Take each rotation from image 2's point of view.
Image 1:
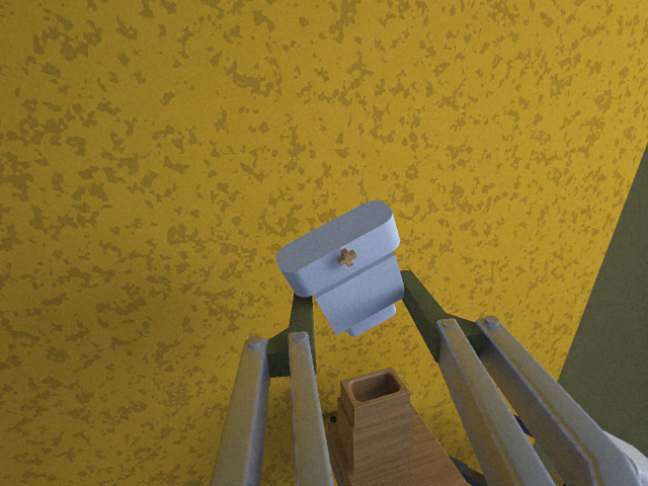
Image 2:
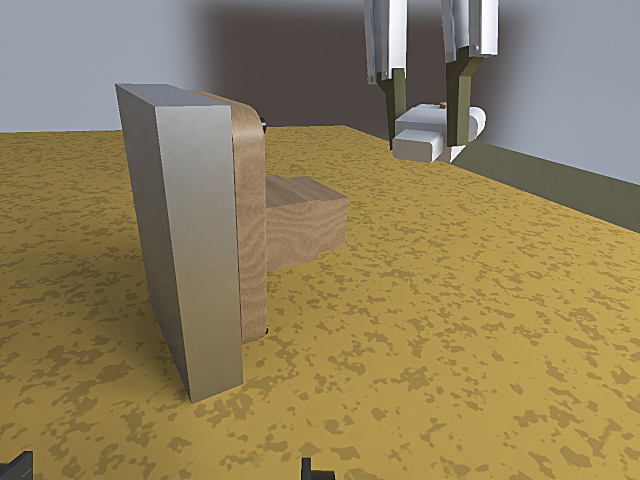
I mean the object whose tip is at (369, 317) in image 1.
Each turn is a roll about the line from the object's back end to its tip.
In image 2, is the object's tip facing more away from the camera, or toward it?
toward
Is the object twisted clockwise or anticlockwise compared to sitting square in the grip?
clockwise
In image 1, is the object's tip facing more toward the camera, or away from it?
away
